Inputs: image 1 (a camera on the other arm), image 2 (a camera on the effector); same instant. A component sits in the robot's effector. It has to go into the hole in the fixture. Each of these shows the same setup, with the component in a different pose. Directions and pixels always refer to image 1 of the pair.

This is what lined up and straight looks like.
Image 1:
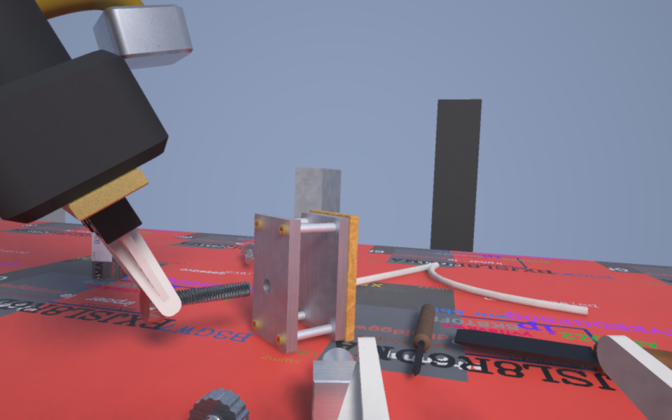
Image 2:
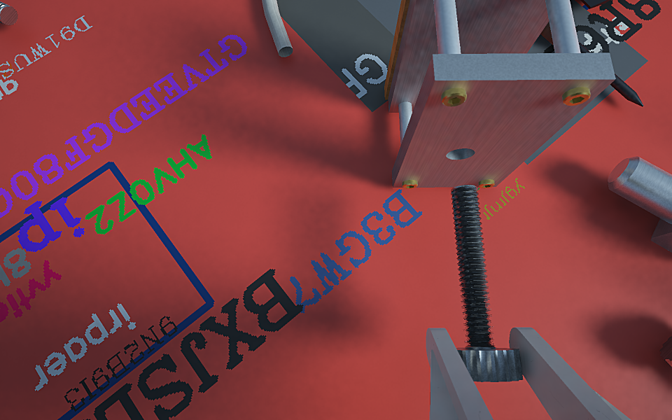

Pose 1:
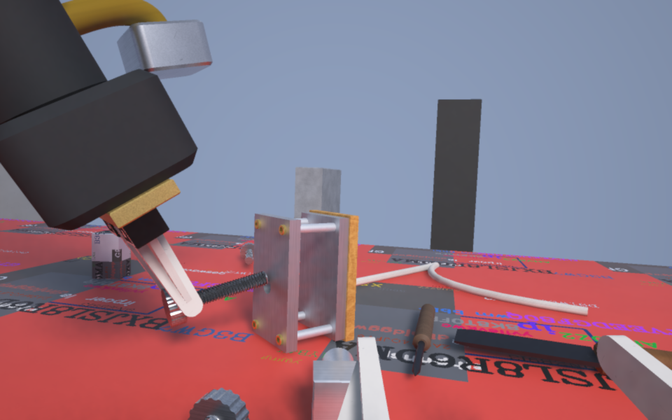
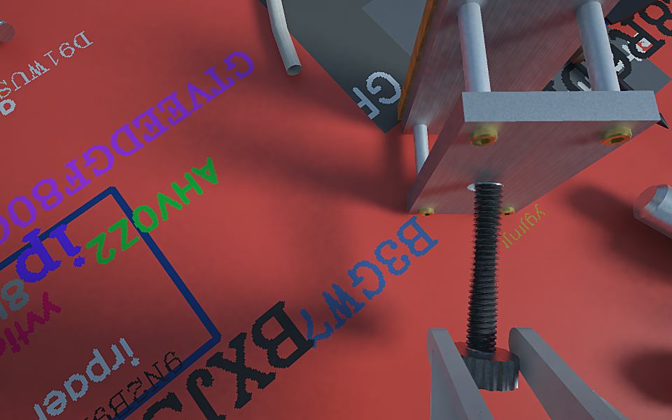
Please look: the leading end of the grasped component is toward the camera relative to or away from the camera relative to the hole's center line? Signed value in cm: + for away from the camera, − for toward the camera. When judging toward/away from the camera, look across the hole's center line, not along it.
-0.1

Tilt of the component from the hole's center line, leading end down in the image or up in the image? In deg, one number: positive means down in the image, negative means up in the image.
-9.6
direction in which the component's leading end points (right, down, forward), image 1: [0.84, -0.21, 0.50]
